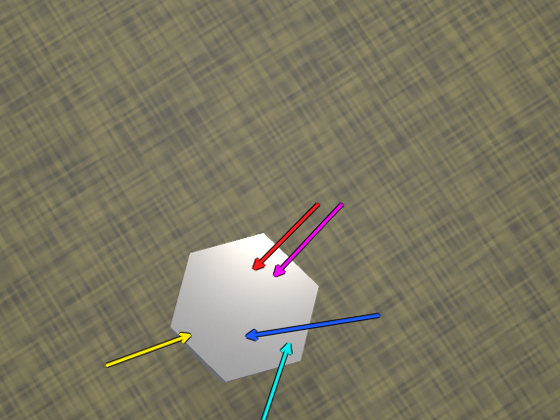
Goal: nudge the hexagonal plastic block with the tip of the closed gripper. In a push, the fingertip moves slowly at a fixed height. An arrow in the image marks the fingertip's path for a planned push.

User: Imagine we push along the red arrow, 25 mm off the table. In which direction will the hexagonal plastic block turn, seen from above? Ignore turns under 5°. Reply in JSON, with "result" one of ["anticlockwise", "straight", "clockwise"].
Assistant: {"result": "anticlockwise"}
